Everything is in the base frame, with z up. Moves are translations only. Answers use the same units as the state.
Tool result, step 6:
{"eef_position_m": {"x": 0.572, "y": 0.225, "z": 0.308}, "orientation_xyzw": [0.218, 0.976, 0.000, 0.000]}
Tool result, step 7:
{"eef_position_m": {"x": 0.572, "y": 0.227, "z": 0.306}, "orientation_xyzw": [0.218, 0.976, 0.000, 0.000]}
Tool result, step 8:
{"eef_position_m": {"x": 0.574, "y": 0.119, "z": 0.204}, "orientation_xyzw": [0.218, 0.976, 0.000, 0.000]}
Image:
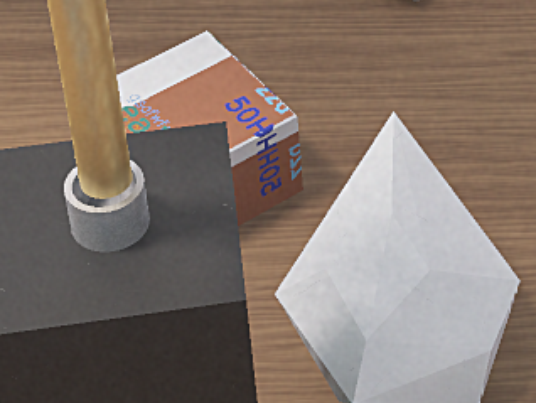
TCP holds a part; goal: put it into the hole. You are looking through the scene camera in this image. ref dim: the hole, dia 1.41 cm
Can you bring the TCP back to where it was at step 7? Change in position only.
{"x": -0.002, "y": 0.108, "z": 0.102}

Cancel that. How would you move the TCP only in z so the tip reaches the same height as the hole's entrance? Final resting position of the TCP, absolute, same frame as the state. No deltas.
{"x": 0.574, "y": 0.119, "z": 0.202}

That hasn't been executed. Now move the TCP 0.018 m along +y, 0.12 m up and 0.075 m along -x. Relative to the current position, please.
{"x": -0.075, "y": 0.018, "z": 0.120}
